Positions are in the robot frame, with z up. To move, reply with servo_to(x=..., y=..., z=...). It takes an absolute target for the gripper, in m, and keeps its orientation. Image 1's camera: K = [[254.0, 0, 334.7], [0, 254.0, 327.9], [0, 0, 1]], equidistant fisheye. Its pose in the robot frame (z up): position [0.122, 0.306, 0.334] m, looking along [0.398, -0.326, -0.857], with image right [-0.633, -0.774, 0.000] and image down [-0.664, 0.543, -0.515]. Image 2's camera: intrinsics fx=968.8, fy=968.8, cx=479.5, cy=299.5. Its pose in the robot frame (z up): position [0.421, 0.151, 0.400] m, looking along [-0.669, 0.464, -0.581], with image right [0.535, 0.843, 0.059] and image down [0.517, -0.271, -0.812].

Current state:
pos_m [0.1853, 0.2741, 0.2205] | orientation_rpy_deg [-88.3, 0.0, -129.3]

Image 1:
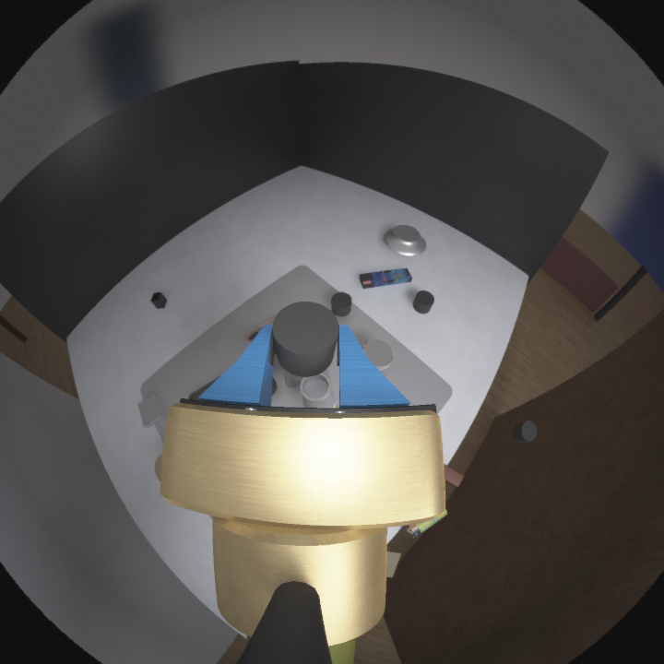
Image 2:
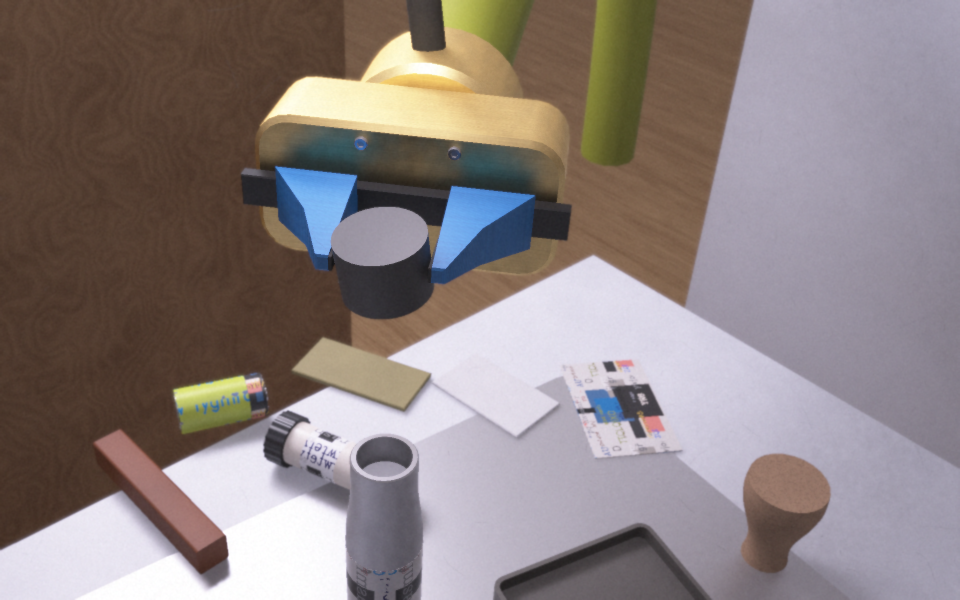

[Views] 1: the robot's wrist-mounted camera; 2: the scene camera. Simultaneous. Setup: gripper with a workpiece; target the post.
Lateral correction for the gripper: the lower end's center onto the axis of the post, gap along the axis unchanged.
servo_to(x=0.1886, y=0.2711, z=0.2205)
